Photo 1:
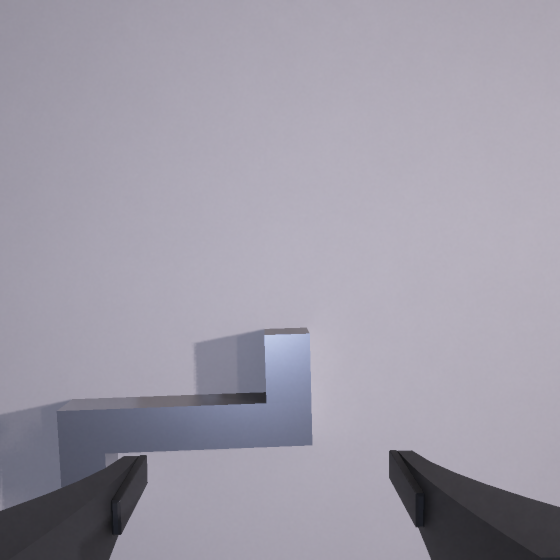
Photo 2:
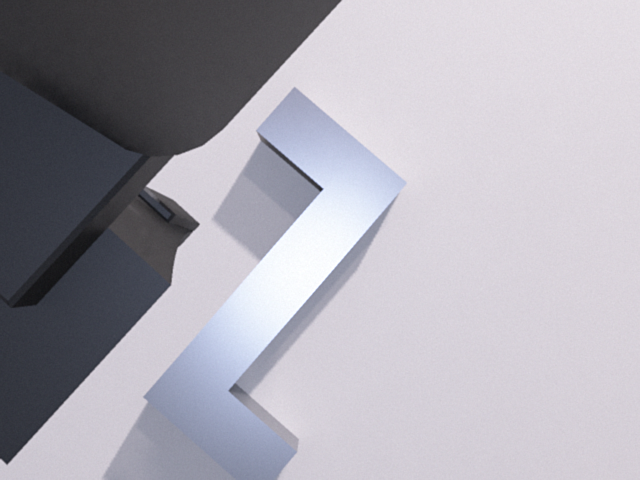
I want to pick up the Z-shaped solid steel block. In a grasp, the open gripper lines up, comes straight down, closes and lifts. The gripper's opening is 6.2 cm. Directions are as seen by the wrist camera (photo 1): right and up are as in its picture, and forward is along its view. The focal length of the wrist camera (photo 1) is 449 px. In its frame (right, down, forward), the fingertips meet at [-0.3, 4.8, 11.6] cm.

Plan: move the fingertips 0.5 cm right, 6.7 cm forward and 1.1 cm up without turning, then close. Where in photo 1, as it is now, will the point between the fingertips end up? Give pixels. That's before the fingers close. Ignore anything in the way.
[284, 370]

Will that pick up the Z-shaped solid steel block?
No.

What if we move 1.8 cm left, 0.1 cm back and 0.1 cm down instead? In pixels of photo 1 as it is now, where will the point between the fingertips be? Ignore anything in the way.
[198, 472]

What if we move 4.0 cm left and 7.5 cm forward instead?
[178, 392]

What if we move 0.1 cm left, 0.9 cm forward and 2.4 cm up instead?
[267, 367]

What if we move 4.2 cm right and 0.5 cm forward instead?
[424, 457]

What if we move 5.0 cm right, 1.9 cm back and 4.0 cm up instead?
[502, 318]

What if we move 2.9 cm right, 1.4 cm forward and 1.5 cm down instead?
[371, 497]

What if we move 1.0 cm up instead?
[269, 427]

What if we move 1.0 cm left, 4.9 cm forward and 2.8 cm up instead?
[244, 334]
